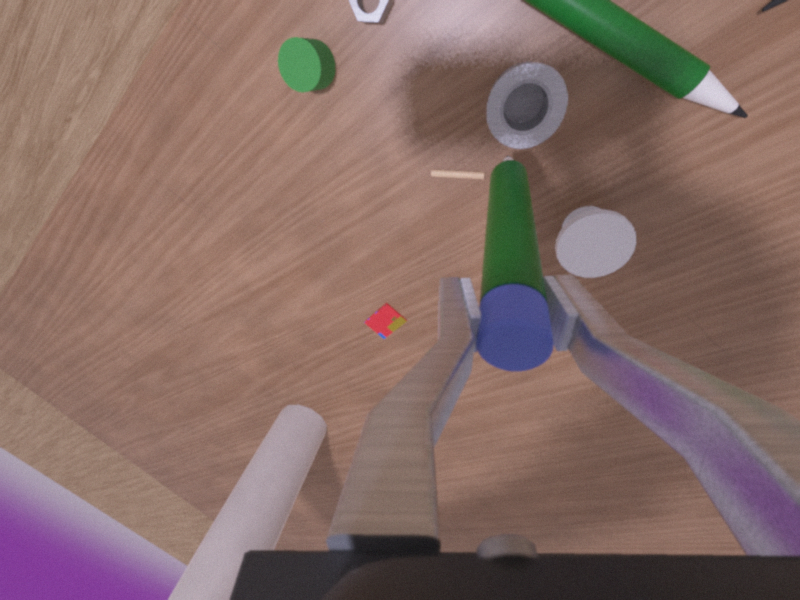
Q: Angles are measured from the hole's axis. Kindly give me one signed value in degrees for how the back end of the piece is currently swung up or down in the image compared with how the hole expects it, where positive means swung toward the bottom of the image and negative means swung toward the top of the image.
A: +4°
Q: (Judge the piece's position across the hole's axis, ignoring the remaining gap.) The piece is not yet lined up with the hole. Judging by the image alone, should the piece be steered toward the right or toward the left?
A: Toward the right
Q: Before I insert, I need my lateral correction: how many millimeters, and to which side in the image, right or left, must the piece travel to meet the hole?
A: 4.5 mm, right
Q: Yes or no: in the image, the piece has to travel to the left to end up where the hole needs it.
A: No
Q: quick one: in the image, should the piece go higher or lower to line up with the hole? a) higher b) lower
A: a
